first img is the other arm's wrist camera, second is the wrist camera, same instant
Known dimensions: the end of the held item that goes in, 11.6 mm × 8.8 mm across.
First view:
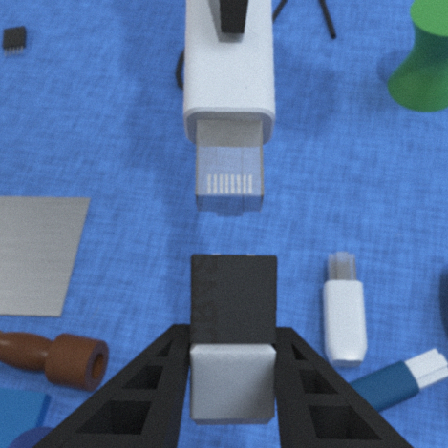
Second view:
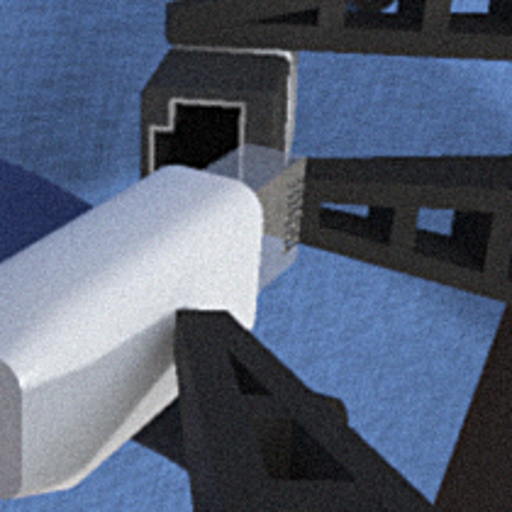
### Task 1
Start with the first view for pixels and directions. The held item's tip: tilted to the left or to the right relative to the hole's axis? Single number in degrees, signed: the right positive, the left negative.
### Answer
1
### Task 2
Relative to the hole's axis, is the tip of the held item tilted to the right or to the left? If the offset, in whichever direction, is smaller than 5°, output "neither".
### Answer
neither
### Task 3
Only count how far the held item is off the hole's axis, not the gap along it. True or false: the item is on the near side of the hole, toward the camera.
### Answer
True
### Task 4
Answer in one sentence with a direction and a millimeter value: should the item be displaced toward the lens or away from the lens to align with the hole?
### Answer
It should be displaced 8.4 mm away from the lens.
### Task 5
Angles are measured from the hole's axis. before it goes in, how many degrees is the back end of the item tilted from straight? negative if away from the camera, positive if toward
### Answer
-20°
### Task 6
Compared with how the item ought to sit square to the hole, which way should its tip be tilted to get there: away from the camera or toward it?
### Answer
Away from the camera
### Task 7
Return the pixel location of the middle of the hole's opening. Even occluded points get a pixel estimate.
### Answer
(232, 254)
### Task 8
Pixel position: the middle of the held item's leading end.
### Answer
(229, 204)
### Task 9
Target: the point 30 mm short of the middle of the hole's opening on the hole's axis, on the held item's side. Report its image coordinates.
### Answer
(234, 96)
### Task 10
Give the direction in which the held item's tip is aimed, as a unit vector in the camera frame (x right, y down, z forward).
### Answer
[0.01, 0.96, -0.29]
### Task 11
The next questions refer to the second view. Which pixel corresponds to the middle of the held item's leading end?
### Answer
(272, 201)
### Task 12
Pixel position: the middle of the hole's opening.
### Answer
(205, 157)
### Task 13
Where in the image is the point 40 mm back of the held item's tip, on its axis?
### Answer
(55, 360)
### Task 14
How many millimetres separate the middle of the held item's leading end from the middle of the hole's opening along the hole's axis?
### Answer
8.7 mm
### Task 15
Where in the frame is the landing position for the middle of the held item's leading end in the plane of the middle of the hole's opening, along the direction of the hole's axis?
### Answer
(280, 172)
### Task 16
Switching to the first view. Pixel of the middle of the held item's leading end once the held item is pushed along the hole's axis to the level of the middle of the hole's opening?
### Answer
(229, 254)
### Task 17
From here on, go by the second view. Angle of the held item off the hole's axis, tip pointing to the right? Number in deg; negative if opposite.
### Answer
19
